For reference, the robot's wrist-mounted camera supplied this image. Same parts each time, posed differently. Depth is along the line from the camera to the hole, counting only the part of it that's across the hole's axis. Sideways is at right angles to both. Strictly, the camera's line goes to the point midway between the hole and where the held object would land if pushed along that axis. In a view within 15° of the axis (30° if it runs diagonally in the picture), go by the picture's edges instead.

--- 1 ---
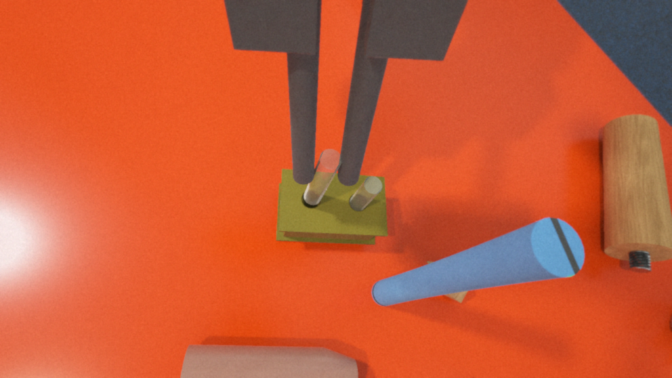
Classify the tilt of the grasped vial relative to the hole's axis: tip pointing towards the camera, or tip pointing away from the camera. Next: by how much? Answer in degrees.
0°
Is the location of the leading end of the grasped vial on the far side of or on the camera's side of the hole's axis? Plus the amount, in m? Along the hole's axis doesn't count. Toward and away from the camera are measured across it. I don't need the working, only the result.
0.0000 m
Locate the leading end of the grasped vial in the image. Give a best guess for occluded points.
(312,197)
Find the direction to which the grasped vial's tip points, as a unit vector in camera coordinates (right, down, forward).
[-0.21, 0.34, 0.92]

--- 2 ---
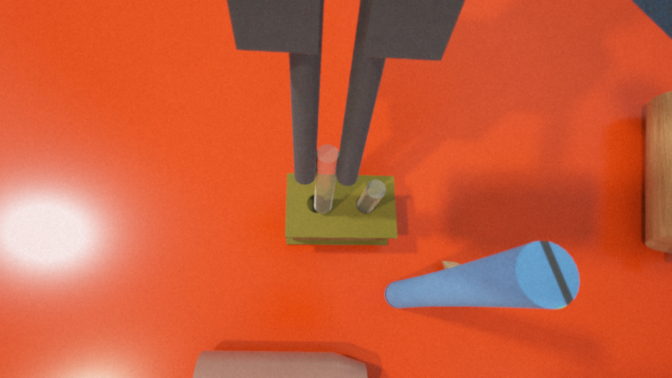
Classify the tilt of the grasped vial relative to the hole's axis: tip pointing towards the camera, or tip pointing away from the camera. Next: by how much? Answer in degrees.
Towards, 11°
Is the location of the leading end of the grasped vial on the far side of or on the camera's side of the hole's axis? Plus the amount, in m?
Camera's side, 0.0013 m
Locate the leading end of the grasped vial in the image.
(322,206)
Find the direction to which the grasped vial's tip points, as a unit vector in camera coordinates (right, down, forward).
[-0.07, 0.49, 0.87]

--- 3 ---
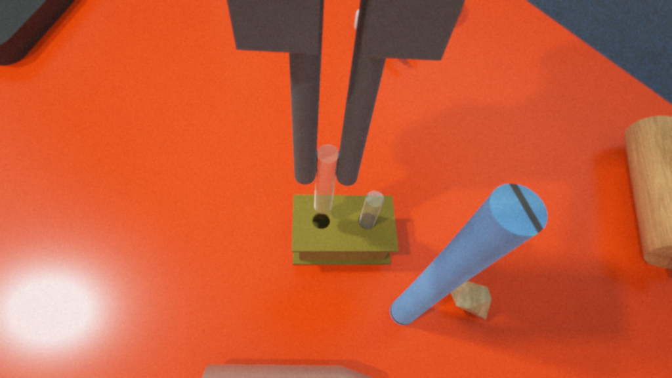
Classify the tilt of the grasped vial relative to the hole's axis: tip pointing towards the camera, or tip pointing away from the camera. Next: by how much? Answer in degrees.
0°
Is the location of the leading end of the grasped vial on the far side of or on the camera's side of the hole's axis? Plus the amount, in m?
0.0000 m
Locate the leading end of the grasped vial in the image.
(322,206)
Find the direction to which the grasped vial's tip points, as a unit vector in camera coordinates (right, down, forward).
[-0.07, 0.49, 0.87]

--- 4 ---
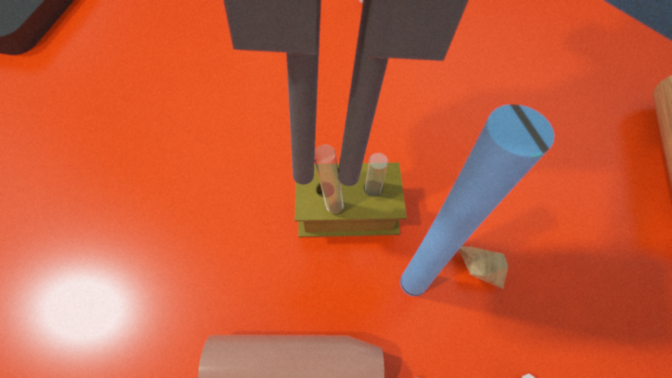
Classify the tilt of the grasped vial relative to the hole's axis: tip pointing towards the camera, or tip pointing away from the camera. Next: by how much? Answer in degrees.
0°
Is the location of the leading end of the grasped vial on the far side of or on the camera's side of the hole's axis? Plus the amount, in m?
Camera's side, 0.0103 m
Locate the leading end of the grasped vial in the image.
(335,206)
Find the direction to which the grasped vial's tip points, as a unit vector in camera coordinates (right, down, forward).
[0.09, 0.48, 0.87]

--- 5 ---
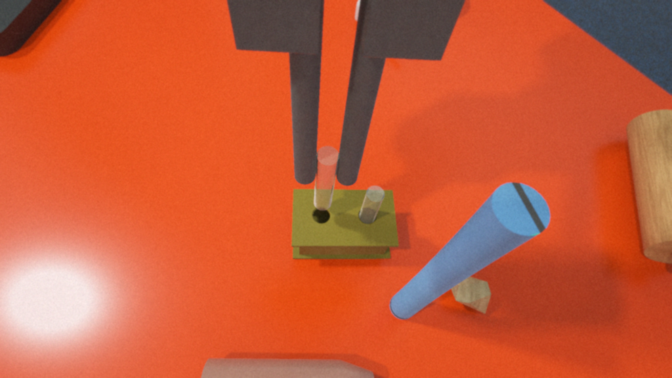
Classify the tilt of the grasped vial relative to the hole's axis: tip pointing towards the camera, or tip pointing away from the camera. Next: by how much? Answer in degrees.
Away, 2°
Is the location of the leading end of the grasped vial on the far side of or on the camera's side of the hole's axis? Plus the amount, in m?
Far side, 0.0001 m
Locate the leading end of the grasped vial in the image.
(322,203)
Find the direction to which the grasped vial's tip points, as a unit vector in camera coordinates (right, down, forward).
[-0.08, 0.43, 0.90]

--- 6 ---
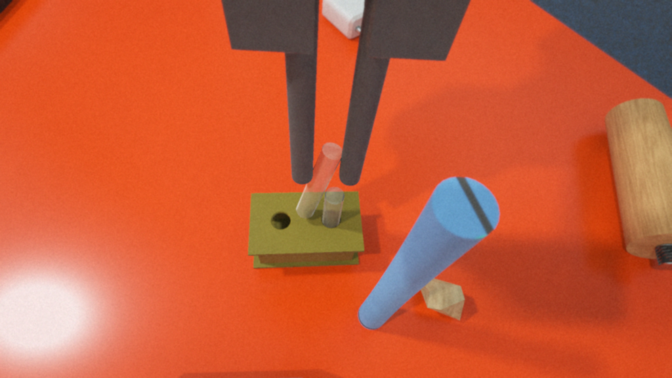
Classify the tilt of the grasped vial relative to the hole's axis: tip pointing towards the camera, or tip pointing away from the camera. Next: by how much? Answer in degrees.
Towards, 5°
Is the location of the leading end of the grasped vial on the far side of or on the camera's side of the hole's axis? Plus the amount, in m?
Far side, 0.0014 m
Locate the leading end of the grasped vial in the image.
(304,211)
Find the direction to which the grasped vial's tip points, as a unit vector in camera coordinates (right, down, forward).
[-0.30, 0.56, 0.77]

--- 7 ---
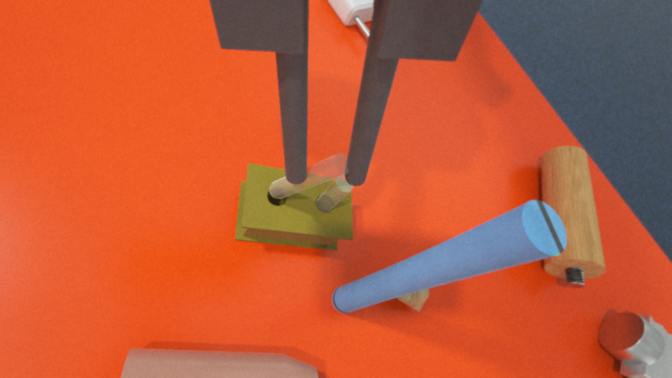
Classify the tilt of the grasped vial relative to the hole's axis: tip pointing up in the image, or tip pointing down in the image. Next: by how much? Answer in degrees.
Up, 5°
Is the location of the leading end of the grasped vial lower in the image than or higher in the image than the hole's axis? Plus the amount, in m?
Higher, 0.0017 m
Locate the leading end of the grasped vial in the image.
(276,190)
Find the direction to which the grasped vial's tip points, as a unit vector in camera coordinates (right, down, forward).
[-0.67, 0.23, 0.70]
